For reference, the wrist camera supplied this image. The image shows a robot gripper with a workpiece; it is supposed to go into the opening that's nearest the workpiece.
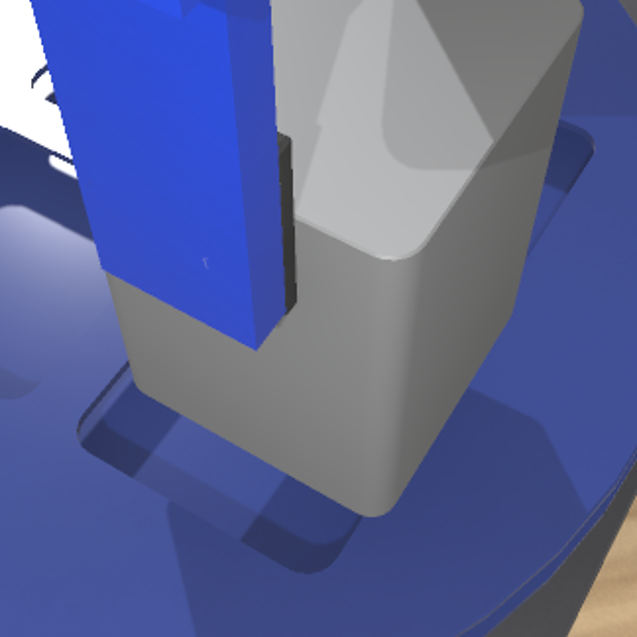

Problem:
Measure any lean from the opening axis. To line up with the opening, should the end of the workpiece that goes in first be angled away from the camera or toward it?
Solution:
toward

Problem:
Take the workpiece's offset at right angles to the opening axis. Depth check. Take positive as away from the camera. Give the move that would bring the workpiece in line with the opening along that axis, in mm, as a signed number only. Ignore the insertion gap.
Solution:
-1

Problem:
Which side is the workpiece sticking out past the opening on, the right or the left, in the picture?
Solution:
right
